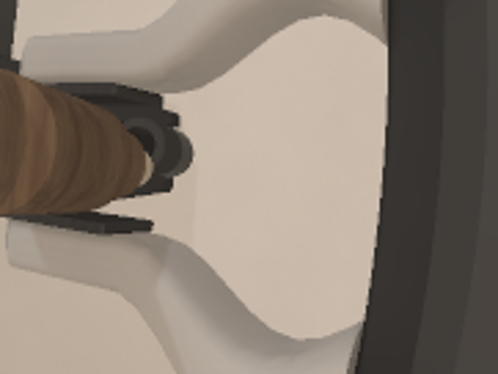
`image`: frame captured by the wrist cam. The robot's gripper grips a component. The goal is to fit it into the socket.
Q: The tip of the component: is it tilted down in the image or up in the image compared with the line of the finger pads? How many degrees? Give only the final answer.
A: down, 2°

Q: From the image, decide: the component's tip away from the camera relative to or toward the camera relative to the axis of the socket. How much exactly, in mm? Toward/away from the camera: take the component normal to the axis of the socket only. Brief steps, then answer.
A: Tip at (134, 167), socket at (137, 144)
Gap along the axis ≈ 10.2 mm
Pushed straight in, it lands at (152, 170)
Its miss has a component of 19.2 px toward the camera
Scale that way ≈ 5.34 px/mm
Offset = 19.2 / 5.34 = 3.6 mm
Final answer: toward, 3.6 mm

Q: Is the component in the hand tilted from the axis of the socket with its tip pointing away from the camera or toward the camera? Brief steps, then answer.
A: If it were straight, the component would be seen about 18° from end-on
It's seen about 16° from end-on
Its tail end leans 18 - 16 = 2° toward the camera, so its tip points away from the camera
Final answer: away
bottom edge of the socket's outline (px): (134, 162)
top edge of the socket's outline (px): (141, 126)
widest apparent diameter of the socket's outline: 37 px
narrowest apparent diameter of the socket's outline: 35 px
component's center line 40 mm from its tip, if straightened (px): (23, 151)
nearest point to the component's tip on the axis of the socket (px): (119, 139)
